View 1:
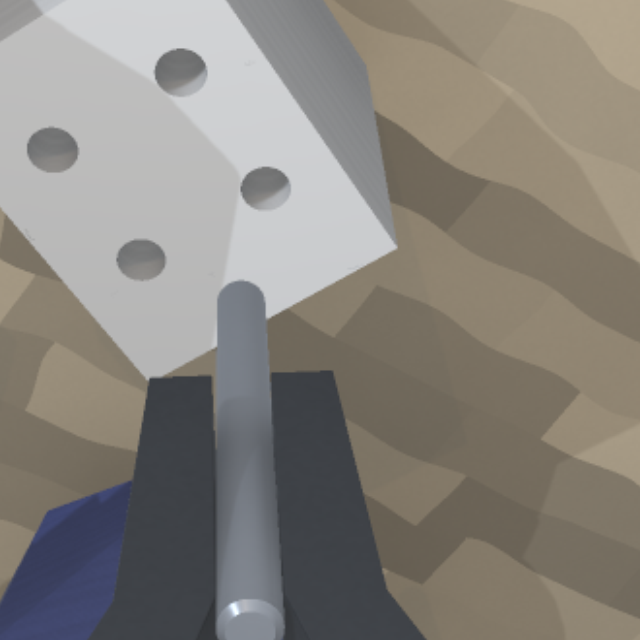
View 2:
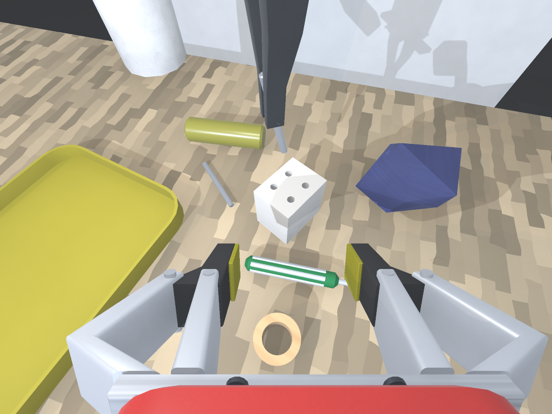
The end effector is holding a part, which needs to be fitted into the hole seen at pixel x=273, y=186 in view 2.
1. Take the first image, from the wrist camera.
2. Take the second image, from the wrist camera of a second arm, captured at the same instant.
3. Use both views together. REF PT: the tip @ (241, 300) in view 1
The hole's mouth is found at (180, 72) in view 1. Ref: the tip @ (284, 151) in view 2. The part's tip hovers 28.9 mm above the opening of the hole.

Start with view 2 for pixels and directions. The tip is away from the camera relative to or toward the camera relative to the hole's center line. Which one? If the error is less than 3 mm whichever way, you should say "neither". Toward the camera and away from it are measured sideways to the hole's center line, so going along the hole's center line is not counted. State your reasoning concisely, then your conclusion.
View 2: tip at (284, 151), hole at (273, 186)
View 1: tip at (241, 300), hole at (180, 72)
Let g be the gap along the axis, d the offset away from view 2's camera, and s the offset to the right in view 2
s ≈ 6.8 mm
In view 2 it looks 22.6 mm out along the axis: 0.58 g + 0.82 d - 0.02 s = 22.6
In view 1 it looks 5.6 mm across the axis (right is positive): 0.97 d - 0.24 s = 5.6
Solving: g = 28.7 mm, d = 7.5 mm
Answer: Away
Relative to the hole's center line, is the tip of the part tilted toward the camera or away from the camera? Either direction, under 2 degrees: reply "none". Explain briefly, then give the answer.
If it were straight, the part would be seen about 43° from end-on
It's seen about 40° from end-on
Its back end leans 43 - 40 = 3° toward the camera, so its tip points away from the camera
Answer: Away
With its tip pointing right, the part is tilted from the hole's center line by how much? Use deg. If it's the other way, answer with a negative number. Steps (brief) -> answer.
Tip at (284, 151)
20 mm back along its center line: (278, 129)
If it were straight, that would be at (284, 127)
The difference has a component of 6.6 px left
At about 1.73 px/mm, that's 6.6 / 1.73 = 3.8 mm
Its back end leans asin(3.8 / 20) = 11° that way, so its tip points right
Answer: 11
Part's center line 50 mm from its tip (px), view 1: (248, 578)
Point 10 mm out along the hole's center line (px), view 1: (180, 119)
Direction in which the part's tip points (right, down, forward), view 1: [-0.04, -0.46, 0.89]
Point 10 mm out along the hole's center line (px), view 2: (273, 178)
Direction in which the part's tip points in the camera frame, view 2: [0.20, 0.45, 0.87]
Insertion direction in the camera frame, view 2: [0.00, 0.52, 0.86]
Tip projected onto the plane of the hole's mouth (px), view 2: (283, 178)
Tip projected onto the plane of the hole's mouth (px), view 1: (234, 147)
